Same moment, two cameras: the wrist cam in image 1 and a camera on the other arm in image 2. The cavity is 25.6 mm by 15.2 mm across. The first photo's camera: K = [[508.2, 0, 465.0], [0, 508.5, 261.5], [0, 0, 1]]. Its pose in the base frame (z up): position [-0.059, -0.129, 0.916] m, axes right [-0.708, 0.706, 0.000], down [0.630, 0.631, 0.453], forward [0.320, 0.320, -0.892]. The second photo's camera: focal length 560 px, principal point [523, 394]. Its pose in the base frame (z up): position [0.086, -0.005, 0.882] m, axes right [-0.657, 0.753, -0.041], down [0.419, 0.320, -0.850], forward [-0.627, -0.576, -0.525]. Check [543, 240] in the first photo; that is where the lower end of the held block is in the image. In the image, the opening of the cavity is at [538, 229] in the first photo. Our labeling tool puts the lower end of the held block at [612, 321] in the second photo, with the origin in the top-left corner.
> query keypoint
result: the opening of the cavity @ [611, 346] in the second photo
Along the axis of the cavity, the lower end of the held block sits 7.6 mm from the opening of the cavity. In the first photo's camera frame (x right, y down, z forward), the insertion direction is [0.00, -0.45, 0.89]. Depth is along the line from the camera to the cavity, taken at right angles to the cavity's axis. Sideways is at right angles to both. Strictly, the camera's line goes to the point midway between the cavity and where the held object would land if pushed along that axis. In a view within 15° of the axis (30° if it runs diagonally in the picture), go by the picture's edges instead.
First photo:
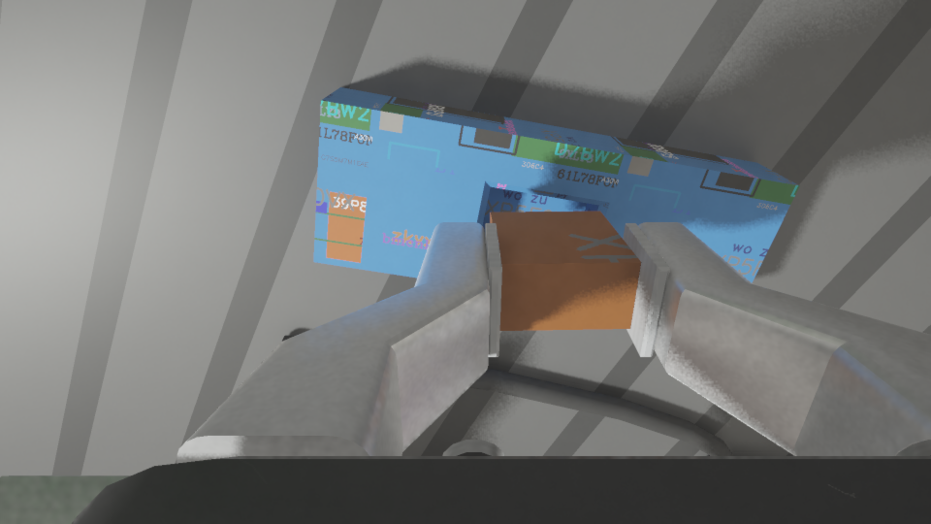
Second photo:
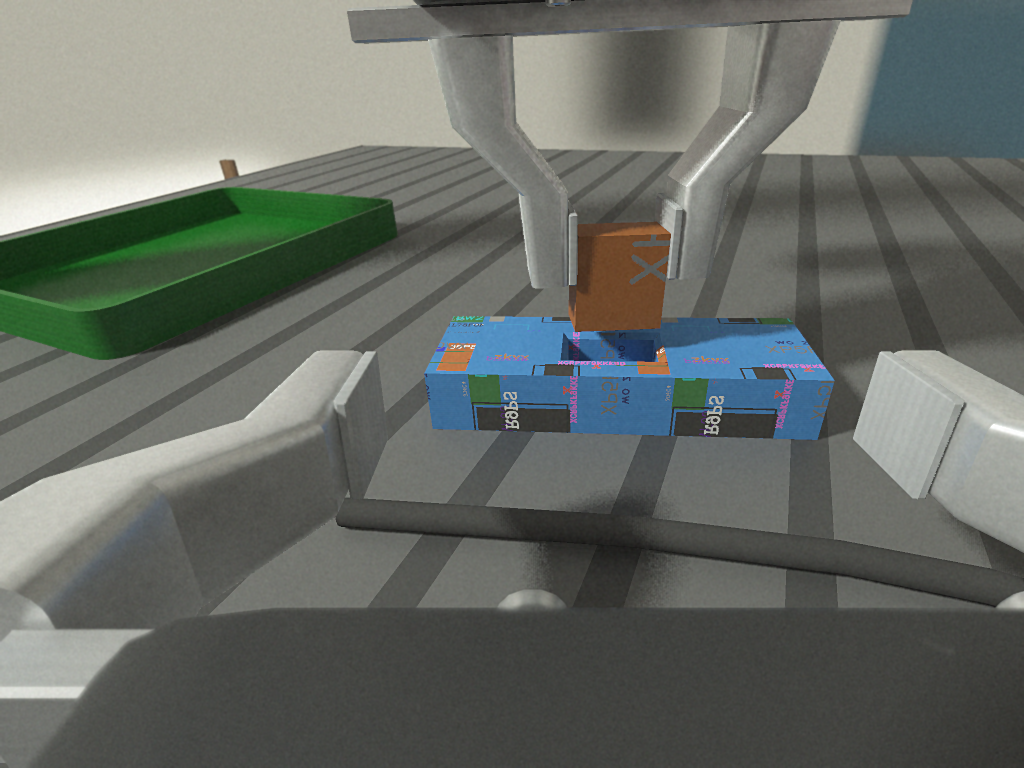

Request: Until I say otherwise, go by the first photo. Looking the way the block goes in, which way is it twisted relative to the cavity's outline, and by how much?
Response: Counterclockwise, 10°
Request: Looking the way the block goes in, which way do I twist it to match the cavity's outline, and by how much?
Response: Clockwise, 10°
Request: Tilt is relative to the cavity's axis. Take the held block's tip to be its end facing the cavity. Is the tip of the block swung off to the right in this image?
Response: No.
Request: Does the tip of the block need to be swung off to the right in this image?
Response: Yes.
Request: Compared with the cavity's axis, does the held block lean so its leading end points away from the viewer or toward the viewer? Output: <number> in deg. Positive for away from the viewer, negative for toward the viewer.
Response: 1
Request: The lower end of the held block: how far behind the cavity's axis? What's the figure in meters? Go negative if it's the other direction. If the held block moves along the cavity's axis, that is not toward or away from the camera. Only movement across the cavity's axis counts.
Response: -0.0006
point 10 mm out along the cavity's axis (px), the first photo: [544, 247]
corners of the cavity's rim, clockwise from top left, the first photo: [490, 189], [600, 207], [582, 266], [478, 249]
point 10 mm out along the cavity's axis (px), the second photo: [613, 314]
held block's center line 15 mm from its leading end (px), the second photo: [616, 269]
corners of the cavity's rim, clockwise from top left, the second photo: [568, 334], [654, 335], [659, 359], [566, 357]
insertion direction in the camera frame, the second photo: [0.04, 0.85, 0.53]
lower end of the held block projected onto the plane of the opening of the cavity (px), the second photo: [611, 345]
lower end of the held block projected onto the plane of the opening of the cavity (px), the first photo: [539, 226]
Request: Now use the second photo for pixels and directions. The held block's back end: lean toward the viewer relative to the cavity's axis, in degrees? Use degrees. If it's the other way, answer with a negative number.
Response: -2
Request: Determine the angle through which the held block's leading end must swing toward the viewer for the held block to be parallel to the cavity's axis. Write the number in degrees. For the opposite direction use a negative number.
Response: -2
